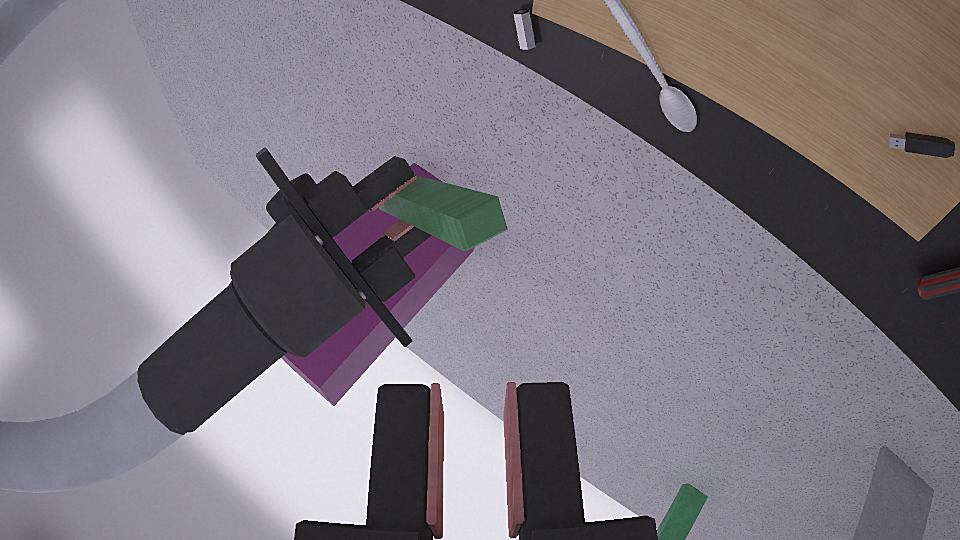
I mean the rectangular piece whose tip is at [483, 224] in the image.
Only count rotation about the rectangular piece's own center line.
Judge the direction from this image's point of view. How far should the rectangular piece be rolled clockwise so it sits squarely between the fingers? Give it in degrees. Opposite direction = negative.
-13
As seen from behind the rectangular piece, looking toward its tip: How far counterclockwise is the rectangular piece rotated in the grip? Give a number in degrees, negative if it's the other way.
+13
